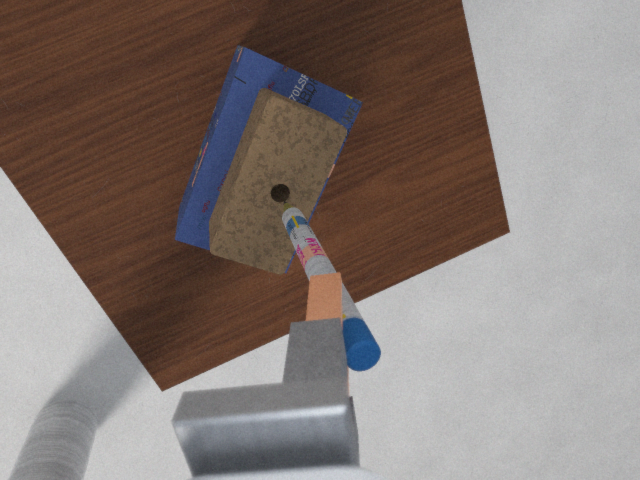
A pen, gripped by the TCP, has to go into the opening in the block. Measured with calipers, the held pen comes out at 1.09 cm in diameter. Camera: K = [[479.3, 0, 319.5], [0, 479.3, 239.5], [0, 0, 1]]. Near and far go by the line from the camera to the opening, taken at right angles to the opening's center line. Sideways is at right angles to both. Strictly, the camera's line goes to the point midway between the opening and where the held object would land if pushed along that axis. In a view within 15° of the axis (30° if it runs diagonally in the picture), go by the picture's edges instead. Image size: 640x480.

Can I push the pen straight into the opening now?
Yes. It's lined up and straight, so push it straight in.
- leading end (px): (284, 202)
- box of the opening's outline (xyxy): [270, 184, 290, 202]
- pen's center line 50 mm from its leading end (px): (302, 236)
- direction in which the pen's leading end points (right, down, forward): [-0.23, -0.39, 0.89]
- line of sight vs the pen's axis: 21°
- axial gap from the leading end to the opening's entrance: 16 mm
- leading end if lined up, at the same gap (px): (284, 202)
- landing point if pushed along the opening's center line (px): (280, 193)
